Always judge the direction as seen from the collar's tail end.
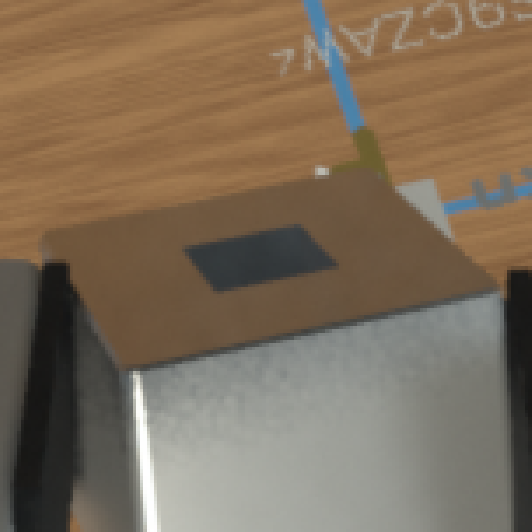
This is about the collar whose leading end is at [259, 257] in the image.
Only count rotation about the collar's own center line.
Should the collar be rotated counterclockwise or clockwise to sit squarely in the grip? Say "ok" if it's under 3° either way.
counterclockwise
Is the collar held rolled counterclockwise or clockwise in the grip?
clockwise
